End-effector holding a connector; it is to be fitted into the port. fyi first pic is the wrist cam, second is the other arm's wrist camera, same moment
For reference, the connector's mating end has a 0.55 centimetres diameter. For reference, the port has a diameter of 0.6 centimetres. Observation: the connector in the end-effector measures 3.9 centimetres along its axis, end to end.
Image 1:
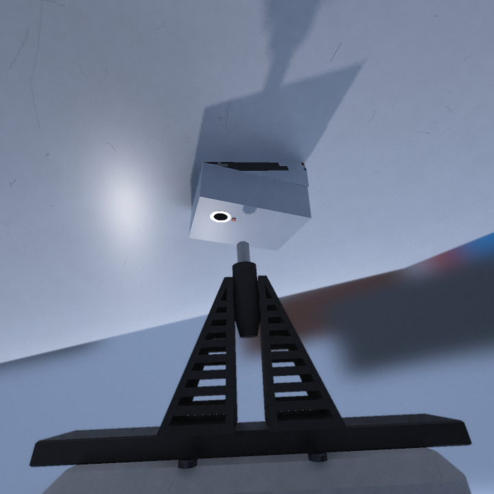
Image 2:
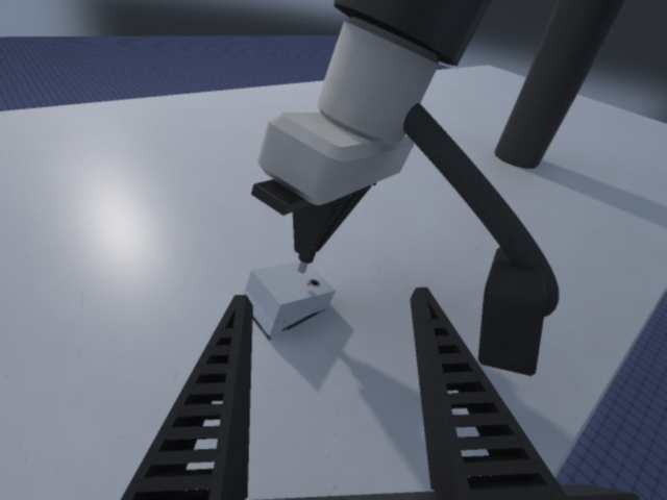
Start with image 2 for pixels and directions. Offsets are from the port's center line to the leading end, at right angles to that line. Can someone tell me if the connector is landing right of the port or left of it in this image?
It's landing left of it.

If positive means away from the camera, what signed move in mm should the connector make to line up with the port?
+5.6 mm

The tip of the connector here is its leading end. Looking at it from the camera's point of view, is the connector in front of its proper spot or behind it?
front
